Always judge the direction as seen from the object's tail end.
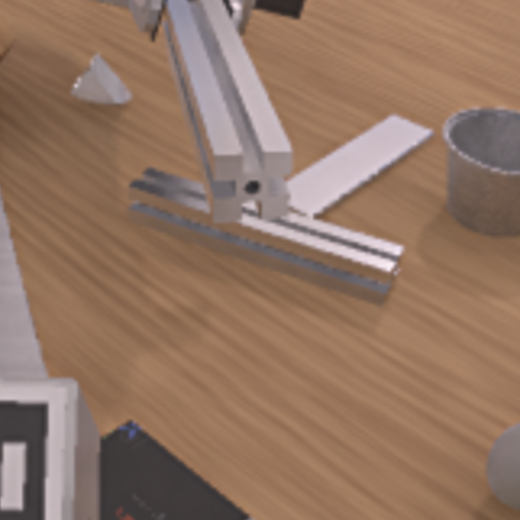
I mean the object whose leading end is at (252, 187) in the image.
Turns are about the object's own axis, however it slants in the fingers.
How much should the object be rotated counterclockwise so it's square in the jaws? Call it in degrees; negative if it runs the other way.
+16

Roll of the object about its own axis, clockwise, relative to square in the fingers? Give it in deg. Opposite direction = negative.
+16
